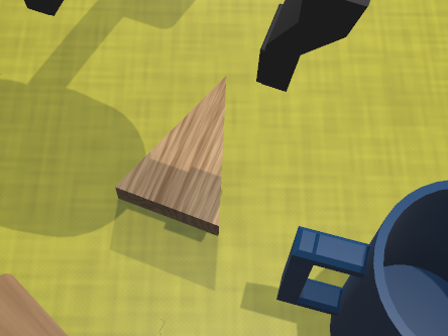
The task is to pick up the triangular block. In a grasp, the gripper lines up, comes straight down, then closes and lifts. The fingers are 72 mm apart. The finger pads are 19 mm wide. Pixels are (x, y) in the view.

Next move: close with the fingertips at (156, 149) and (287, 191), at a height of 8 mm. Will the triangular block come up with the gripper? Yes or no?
No
